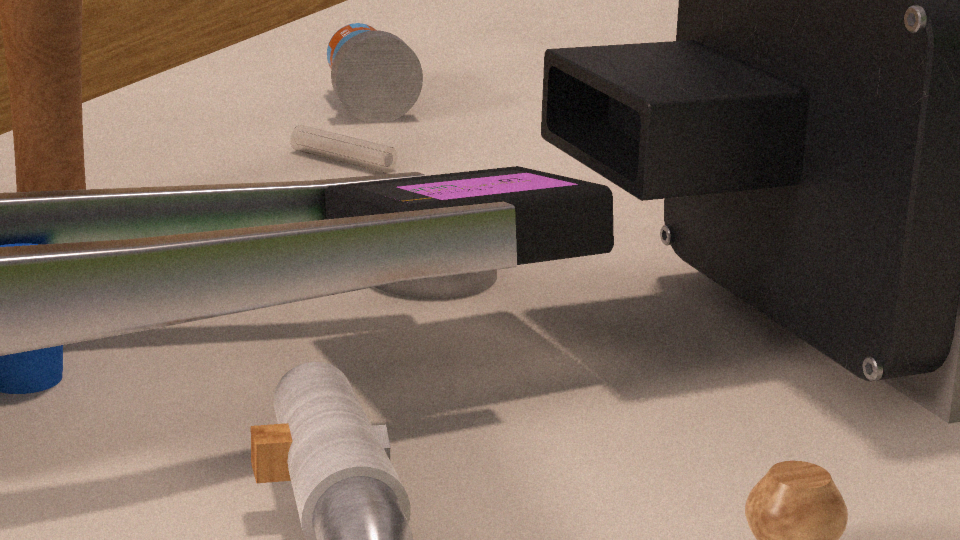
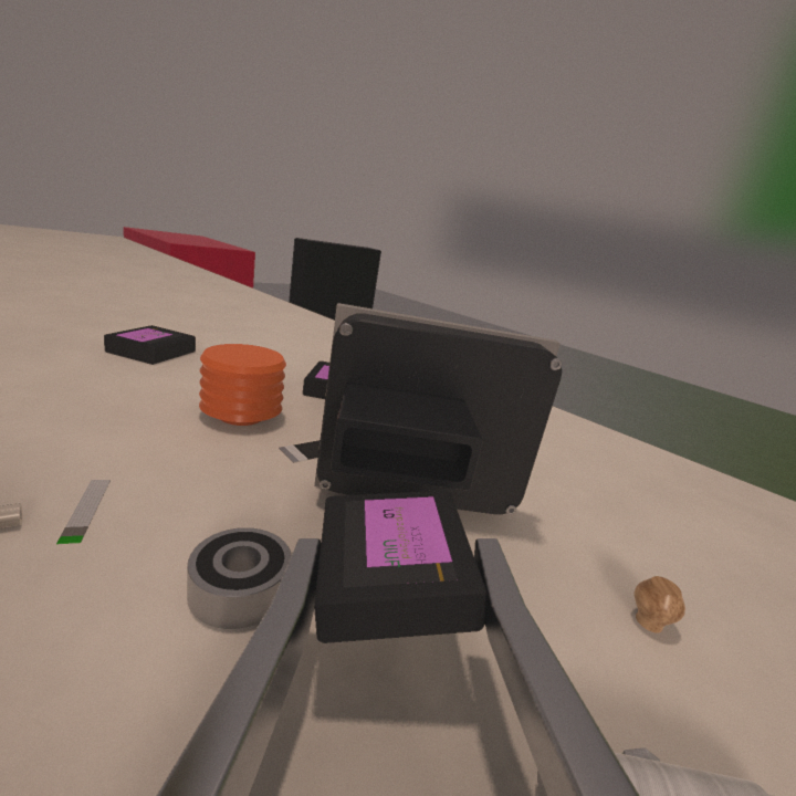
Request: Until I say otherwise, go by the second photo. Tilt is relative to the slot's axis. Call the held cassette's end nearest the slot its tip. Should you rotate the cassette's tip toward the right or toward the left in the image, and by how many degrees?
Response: Toward the right, 4°

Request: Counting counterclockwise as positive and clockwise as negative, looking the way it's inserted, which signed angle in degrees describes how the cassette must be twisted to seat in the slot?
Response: -10°

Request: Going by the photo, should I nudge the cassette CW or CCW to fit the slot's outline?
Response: Nudge it 10° CW.

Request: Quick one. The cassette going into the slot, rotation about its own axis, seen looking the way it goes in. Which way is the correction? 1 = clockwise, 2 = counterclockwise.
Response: 1

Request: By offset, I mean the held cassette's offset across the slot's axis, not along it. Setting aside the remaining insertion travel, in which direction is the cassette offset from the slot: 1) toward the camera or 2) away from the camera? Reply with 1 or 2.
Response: 2

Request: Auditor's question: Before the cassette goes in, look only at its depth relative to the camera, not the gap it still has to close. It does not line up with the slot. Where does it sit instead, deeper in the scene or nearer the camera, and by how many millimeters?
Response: Deeper in the scene, 22 mm

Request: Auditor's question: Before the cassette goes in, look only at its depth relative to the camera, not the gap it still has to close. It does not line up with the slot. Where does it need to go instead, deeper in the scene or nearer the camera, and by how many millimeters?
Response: Nearer the camera, 22 mm

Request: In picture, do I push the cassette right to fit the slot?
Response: Yes
